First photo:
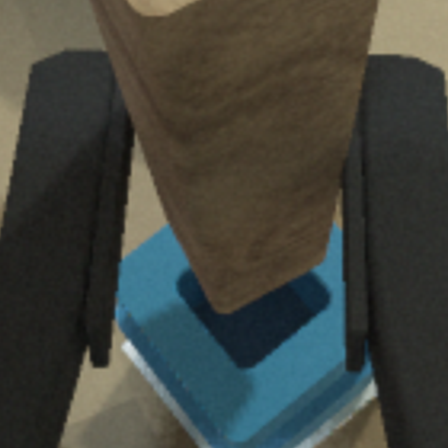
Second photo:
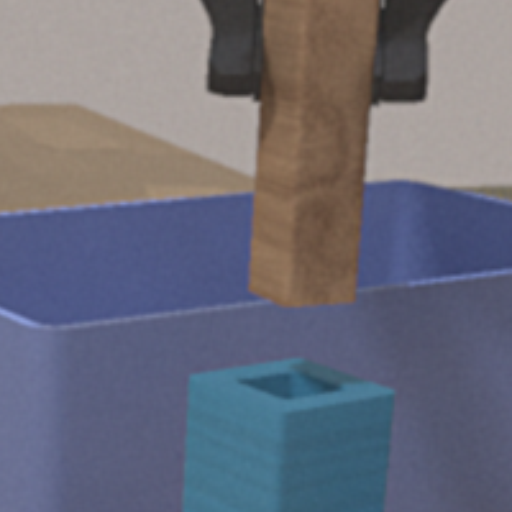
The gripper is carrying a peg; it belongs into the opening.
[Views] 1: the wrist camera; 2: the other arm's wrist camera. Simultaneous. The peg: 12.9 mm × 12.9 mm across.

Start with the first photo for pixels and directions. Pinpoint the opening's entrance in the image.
[252, 291]
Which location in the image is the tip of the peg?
[245, 233]
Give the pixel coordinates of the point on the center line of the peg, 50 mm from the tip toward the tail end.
[230, 72]
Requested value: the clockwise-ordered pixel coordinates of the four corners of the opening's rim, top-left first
[170, 283], [261, 210], [335, 300], [243, 375]
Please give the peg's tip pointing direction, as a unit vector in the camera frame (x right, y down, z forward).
[0.00, 0.29, 0.96]
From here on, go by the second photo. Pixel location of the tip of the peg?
[301, 295]
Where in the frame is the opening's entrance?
[291, 383]
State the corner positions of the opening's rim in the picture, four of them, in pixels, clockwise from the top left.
[233, 379], [296, 369], [350, 388], [285, 399]
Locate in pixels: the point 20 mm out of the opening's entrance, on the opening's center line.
[299, 259]
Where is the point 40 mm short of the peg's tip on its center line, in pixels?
[319, 28]
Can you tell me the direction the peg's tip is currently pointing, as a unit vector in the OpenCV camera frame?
[-0.03, 0.93, 0.36]
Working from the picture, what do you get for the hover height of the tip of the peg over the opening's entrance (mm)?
15.1 mm
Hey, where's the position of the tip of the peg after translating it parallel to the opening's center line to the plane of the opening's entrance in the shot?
[295, 389]
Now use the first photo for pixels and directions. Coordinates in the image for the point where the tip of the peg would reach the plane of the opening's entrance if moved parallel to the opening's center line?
[248, 261]
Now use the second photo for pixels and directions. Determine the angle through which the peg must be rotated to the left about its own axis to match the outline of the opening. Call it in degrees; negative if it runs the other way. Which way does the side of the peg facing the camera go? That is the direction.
-11
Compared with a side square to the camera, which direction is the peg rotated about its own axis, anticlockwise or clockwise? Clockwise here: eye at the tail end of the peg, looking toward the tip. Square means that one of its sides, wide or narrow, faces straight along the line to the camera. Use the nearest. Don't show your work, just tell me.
Anticlockwise
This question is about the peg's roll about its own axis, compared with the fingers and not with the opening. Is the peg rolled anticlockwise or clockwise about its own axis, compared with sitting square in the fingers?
Anticlockwise
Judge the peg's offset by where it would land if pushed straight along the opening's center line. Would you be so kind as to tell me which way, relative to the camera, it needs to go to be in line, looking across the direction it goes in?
Away from the camera
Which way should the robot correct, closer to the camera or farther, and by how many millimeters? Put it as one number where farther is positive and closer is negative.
+3.4 mm
